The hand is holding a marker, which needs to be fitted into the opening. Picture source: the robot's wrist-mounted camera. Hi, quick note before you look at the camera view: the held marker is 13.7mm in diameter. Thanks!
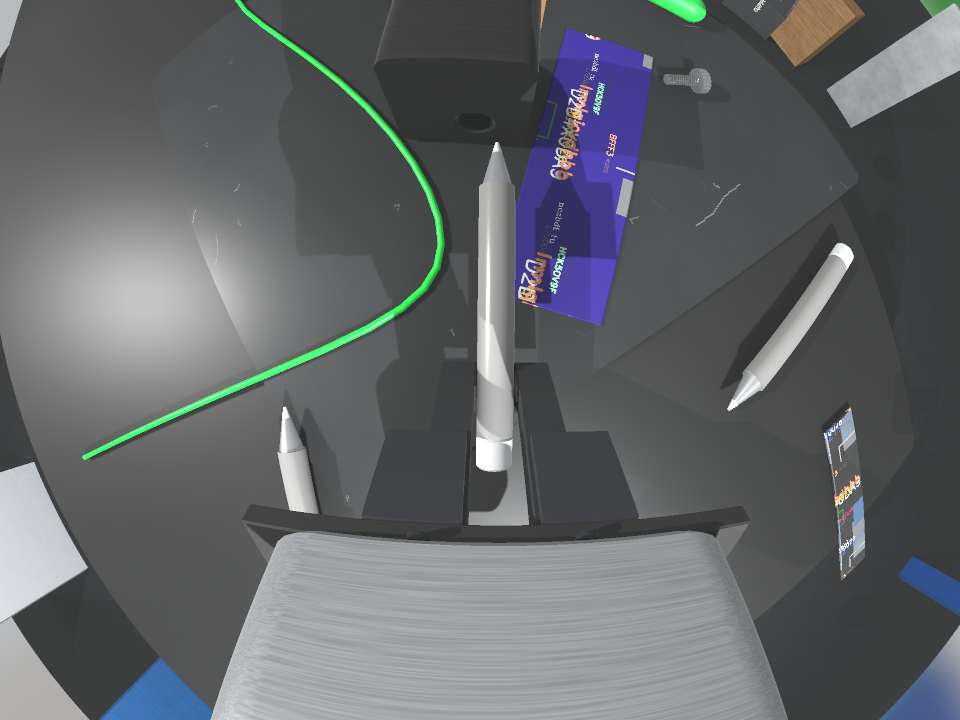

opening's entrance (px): (474, 123)
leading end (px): (497, 142)
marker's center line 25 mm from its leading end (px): (497, 200)
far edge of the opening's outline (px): (474, 131)
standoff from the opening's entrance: 10.3 mm
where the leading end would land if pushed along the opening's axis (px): (499, 121)
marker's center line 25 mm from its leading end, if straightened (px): (492, 199)
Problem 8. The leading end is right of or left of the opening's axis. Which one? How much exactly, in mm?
9.8 mm right
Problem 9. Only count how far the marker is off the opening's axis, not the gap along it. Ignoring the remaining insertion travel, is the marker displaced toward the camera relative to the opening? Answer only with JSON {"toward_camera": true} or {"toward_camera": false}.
{"toward_camera": true}
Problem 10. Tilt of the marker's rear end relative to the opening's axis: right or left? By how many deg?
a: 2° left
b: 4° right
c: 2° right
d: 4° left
b
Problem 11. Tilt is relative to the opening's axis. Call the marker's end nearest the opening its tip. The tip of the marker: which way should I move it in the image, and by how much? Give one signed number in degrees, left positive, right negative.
-4°
